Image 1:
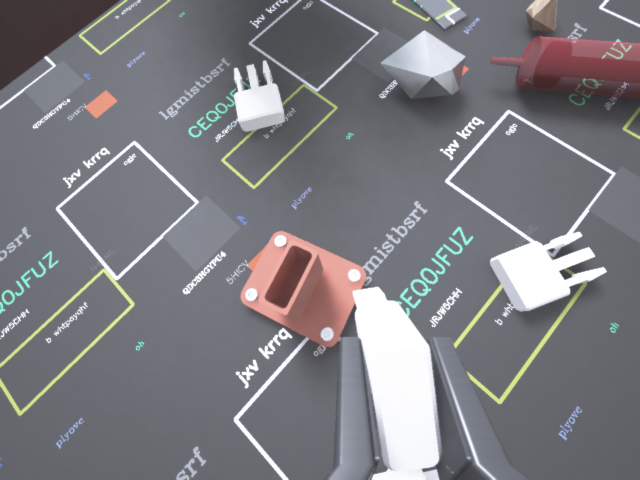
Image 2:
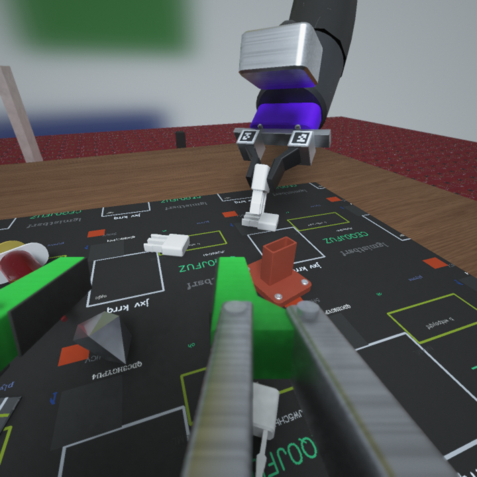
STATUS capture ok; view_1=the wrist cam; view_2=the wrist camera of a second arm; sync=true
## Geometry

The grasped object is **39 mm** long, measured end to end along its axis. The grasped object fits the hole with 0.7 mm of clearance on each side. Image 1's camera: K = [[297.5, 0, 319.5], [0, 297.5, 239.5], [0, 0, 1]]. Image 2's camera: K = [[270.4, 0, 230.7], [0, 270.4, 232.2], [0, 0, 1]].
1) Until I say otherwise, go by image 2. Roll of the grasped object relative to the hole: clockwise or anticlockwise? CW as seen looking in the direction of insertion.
anticlockwise
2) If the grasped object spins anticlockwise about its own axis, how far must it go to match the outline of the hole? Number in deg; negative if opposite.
-35
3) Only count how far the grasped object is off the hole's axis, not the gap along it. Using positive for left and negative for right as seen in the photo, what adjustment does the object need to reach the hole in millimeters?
-21.0 mm
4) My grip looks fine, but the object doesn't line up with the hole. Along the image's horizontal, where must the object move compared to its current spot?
To the right of it.
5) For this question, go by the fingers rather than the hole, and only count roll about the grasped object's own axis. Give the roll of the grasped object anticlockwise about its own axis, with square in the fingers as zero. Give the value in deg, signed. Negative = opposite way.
10
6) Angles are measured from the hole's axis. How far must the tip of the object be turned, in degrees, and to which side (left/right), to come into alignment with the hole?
4 degrees, right
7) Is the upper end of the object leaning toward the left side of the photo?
No
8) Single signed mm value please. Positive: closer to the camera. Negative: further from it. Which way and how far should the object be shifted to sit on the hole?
24.3
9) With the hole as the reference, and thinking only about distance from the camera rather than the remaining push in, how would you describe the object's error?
Further from the camera than the target
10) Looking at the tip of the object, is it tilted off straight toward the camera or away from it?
Toward
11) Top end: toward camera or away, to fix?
toward
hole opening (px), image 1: (288, 276)
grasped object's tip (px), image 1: (370, 319)
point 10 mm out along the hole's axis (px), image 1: (283, 271)
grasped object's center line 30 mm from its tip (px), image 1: (394, 380)
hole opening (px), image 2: (280, 244)
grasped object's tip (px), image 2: (256, 213)
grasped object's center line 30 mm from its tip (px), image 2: (262, 177)
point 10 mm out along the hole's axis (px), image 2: (281, 233)
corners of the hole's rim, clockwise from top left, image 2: (265, 246), (286, 237), (294, 242), (273, 252)
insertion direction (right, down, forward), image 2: [-0.01, 0.86, 0.52]
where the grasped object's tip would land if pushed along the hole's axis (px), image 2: (255, 226)
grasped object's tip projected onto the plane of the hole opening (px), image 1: (367, 320)
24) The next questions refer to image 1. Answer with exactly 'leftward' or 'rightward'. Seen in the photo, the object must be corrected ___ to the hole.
leftward
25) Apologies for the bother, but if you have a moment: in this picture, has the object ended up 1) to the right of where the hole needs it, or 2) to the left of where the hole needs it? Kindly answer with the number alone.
1
